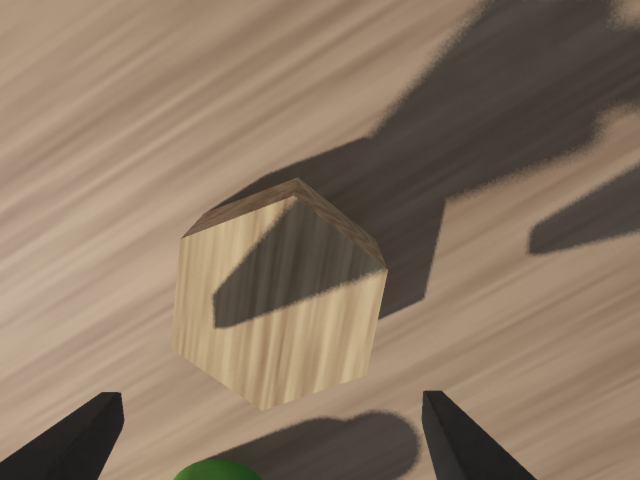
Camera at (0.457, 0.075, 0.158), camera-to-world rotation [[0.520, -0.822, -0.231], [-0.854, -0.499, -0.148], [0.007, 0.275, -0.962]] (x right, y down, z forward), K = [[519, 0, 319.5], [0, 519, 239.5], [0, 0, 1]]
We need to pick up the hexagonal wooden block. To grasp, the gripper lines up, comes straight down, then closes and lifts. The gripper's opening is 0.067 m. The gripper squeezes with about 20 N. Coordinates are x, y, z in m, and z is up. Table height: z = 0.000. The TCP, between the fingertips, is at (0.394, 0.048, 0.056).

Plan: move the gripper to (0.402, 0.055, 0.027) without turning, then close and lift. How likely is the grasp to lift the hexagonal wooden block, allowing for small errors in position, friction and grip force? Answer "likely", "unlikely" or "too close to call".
likely
